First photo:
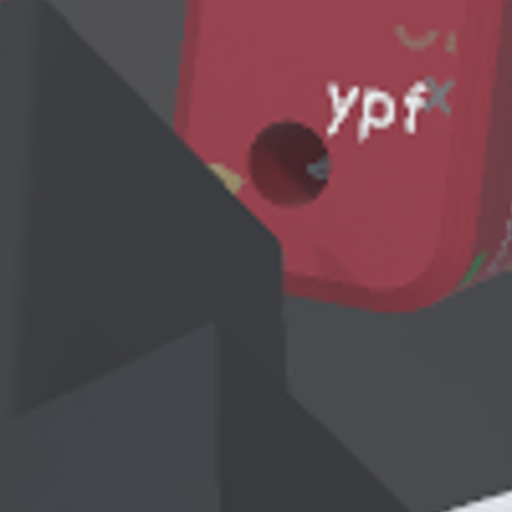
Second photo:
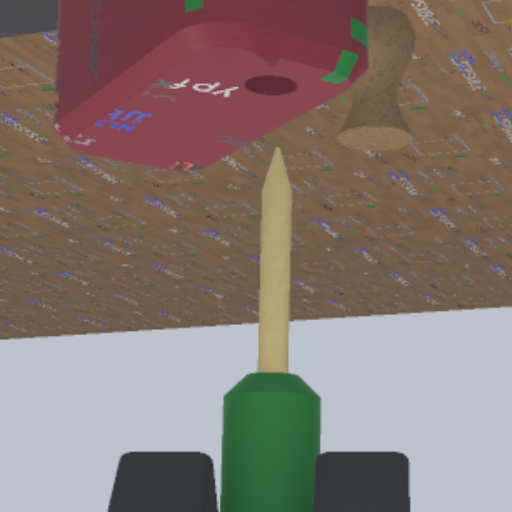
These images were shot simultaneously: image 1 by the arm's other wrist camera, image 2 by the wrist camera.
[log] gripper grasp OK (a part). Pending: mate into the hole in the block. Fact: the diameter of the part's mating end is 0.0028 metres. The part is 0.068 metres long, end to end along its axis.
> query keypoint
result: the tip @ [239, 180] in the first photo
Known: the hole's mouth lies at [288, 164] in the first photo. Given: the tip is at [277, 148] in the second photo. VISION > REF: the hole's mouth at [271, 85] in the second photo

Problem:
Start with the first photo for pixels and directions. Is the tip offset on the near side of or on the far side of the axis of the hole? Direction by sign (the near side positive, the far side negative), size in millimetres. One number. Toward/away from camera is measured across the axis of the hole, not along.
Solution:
-0.7

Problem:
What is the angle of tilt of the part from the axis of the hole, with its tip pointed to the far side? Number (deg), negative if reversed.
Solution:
0
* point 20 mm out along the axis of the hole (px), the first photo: [150, 204]
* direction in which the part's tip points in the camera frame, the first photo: [0.39, 0.00, 0.92]
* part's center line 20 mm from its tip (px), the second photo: [273, 359]
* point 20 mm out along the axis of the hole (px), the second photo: [268, 293]
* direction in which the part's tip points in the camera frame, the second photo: [0.01, -0.99, 0.16]
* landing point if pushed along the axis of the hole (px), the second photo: [278, 85]
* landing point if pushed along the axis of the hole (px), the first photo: [278, 169]
